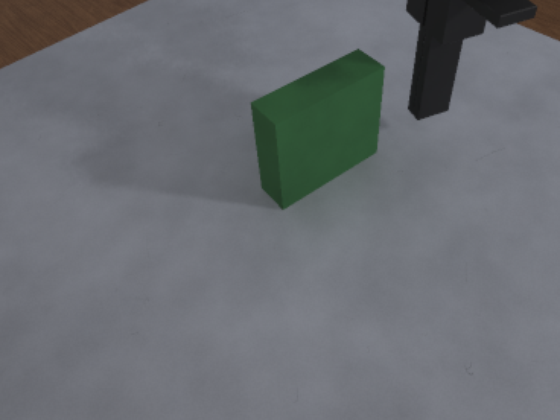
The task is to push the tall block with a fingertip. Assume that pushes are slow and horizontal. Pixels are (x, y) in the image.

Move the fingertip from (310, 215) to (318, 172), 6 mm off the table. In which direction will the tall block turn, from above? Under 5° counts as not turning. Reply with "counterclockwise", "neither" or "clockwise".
clockwise
